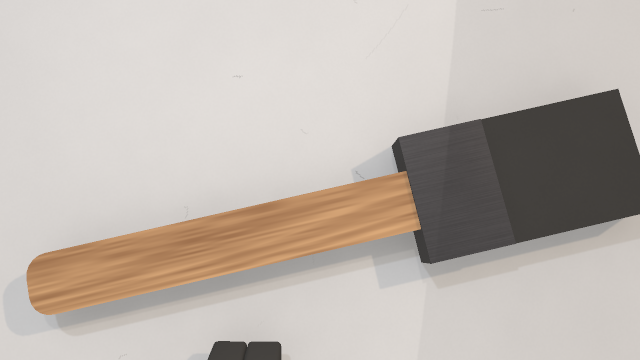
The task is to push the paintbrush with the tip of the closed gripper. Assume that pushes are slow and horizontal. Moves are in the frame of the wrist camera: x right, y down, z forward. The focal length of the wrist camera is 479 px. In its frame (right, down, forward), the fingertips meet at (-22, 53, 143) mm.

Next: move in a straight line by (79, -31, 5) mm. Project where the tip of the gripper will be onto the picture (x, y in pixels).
(506, 249)

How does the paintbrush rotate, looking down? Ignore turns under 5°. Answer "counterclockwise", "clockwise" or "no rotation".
no rotation
